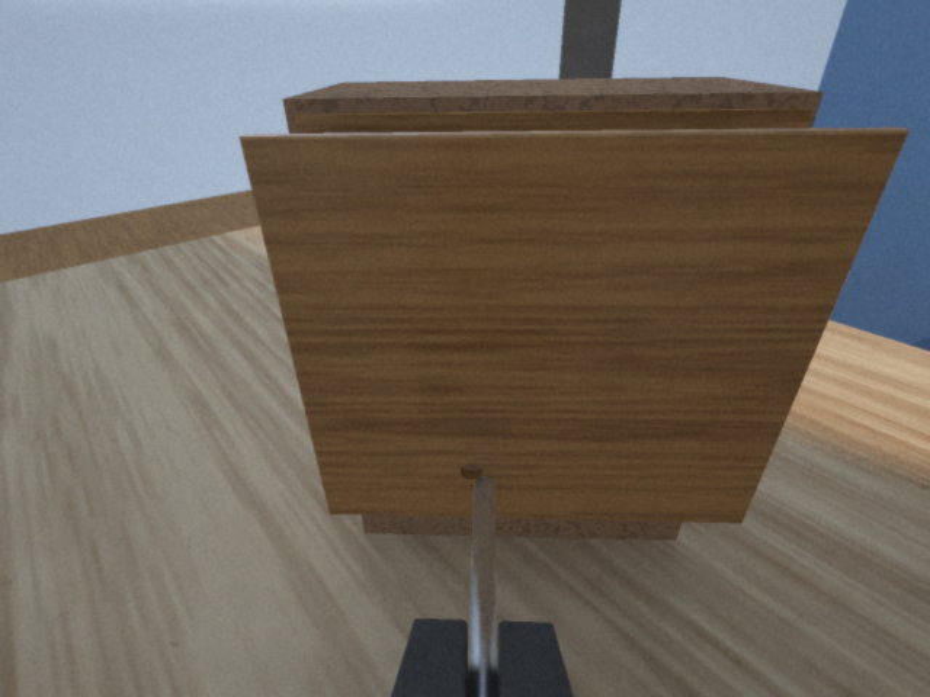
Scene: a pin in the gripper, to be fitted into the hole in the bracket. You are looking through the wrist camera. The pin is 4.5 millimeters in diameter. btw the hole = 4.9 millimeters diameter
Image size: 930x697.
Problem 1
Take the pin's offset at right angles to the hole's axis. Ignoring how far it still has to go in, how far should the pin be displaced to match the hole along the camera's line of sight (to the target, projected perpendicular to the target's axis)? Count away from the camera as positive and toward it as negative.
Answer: -2 mm
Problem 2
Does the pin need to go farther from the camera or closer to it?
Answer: Closer to the camera, by 2 mm.
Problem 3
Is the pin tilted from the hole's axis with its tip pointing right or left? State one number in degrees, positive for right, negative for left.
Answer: 0.0
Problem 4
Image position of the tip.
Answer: (484, 479)
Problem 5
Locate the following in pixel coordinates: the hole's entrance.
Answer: (471, 471)
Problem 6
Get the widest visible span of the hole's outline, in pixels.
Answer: 23 px
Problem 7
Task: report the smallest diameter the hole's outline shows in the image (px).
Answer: 16 px
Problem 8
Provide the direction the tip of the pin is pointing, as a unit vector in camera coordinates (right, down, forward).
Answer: [0.04, -0.53, 0.85]
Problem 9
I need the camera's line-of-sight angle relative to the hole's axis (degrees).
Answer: 46.0 degrees
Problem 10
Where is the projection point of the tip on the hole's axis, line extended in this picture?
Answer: (471, 472)
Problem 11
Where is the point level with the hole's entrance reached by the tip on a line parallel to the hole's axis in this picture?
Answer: (484, 478)
